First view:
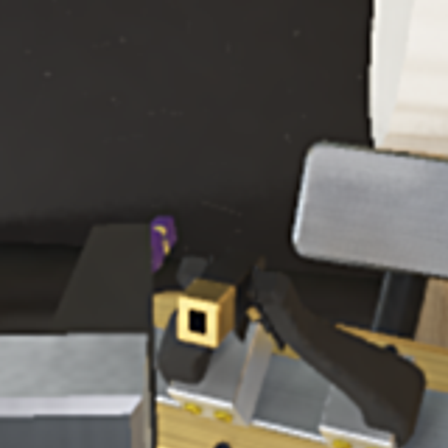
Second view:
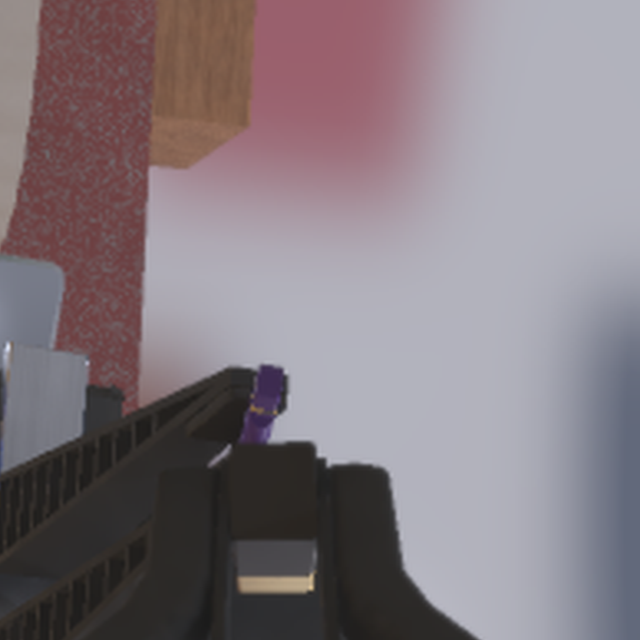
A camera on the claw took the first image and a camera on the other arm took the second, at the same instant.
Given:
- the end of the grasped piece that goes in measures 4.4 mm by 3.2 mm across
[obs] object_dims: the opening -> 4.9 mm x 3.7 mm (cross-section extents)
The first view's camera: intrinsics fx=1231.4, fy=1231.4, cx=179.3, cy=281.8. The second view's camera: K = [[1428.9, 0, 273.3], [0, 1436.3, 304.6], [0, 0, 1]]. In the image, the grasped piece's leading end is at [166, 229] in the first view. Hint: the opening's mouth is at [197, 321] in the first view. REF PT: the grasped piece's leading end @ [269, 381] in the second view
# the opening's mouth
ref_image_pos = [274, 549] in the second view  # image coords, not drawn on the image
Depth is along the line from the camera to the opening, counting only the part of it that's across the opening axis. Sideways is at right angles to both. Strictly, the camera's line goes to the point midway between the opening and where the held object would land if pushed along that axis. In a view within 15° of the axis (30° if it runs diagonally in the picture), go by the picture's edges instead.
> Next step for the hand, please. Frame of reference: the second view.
Swing the grasped piece's rear end 6 deg right, pivoting on its tip. Roll it 9 deg clockwise, as seen from its rear end. Move the grasped piece 24.3 mm closer to the camera. Then push it straight in.
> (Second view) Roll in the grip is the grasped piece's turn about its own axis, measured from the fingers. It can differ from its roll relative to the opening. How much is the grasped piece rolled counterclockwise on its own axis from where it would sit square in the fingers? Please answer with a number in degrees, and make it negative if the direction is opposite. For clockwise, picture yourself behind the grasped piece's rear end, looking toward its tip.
8
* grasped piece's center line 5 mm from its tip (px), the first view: [155, 241]
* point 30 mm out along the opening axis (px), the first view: [124, 398]
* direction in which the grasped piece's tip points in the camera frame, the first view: [0.32, -0.43, 0.85]
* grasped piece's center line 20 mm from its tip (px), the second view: [256, 433]
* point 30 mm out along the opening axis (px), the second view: [275, 602]
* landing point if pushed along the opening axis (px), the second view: [268, 337]
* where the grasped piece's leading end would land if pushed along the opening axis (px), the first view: [201, 198]
